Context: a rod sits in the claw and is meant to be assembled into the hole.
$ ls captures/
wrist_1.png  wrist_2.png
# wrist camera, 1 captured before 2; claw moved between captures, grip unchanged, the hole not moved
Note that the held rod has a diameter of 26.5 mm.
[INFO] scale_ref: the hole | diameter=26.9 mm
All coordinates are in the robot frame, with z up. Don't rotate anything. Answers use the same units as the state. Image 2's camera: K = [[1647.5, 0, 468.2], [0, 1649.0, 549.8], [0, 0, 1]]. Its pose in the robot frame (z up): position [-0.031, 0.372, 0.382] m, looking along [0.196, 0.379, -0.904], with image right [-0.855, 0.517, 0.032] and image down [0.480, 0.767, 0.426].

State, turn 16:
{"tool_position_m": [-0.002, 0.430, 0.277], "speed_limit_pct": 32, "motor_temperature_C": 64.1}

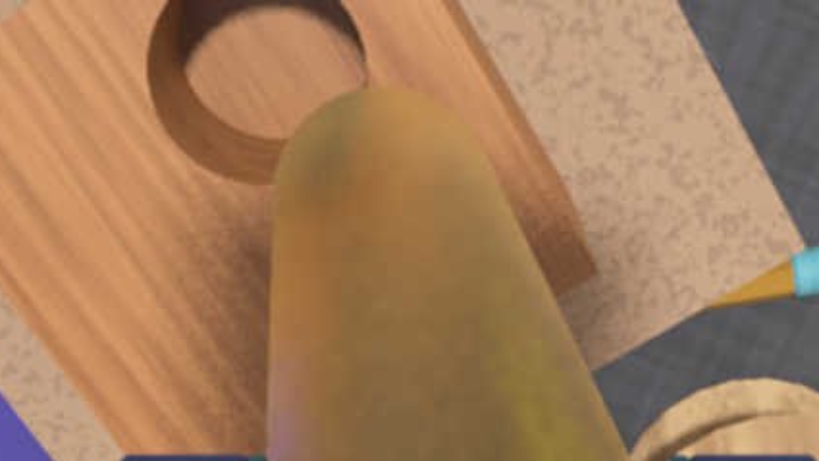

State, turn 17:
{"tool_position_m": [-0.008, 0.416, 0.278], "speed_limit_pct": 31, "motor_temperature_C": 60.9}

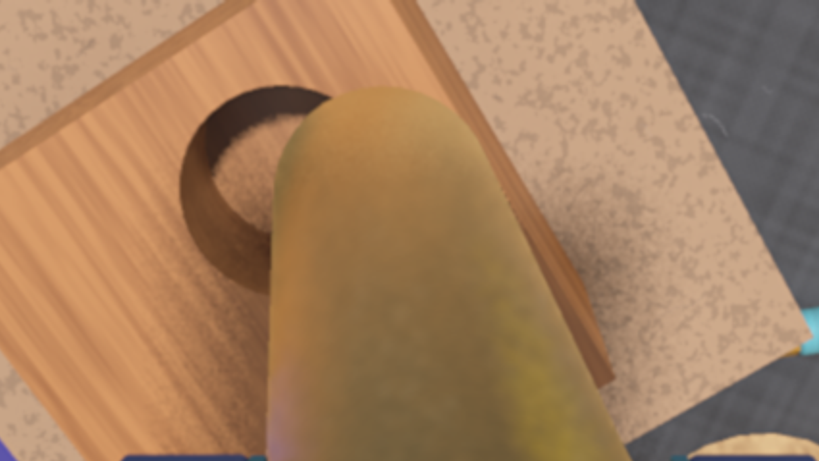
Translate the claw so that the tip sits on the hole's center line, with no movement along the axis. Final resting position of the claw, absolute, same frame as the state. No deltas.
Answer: [0.004, 0.411, 0.278]
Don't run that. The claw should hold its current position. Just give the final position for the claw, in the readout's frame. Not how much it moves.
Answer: [-0.008, 0.416, 0.278]
